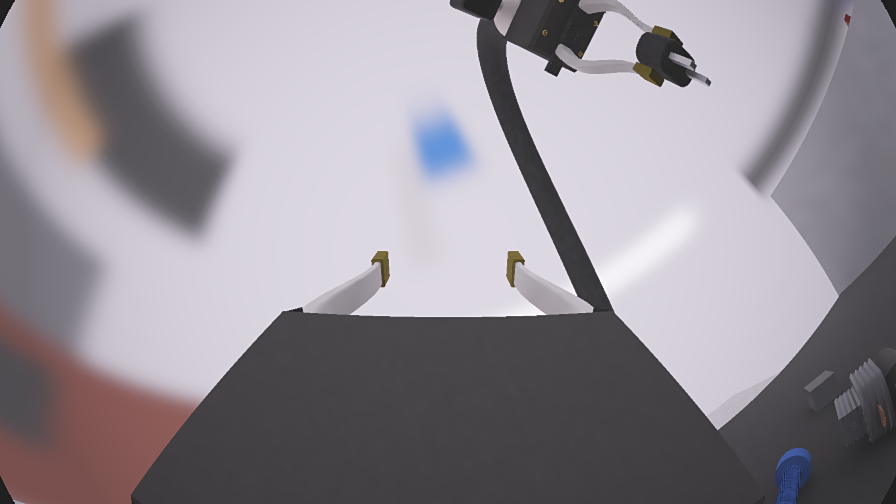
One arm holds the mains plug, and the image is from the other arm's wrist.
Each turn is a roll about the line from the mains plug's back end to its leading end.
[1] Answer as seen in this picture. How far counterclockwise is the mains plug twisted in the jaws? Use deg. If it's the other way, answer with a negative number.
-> 4
